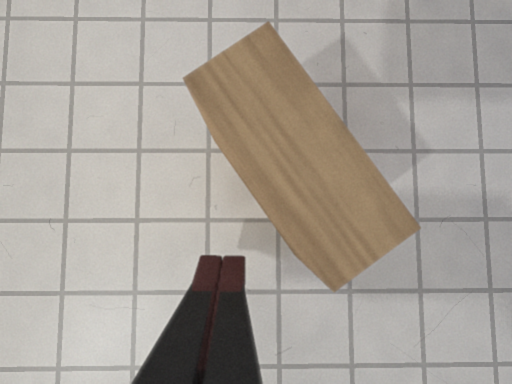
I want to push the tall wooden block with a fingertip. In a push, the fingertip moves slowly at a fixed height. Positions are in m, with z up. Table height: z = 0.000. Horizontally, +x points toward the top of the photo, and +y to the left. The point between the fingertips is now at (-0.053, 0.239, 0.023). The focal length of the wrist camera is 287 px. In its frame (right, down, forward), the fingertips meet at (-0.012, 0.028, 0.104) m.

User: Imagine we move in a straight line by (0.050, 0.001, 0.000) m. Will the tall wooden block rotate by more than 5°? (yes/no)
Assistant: yes
